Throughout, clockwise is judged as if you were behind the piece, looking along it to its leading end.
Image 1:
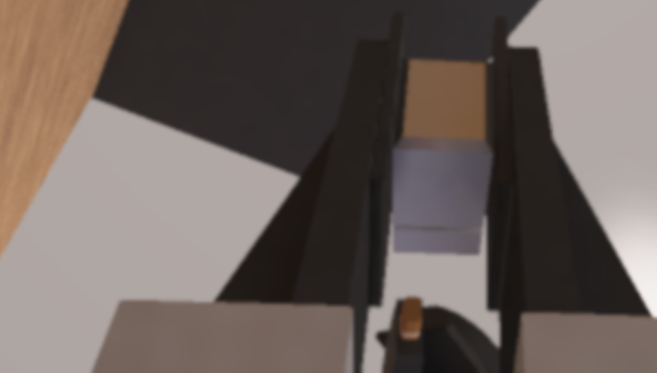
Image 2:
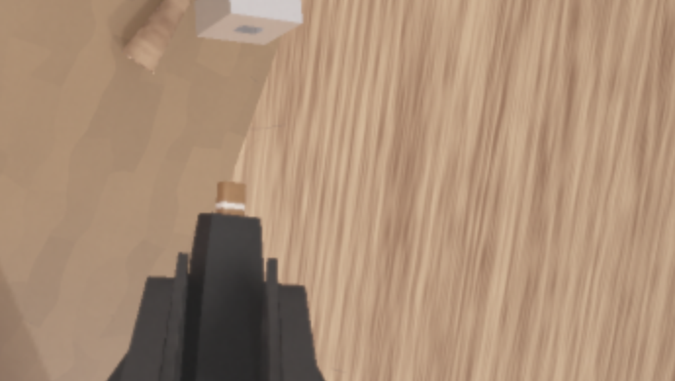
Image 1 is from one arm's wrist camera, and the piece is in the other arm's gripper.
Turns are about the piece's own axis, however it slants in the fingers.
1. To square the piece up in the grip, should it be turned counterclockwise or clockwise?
counterclockwise
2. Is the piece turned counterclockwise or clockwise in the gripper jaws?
clockwise
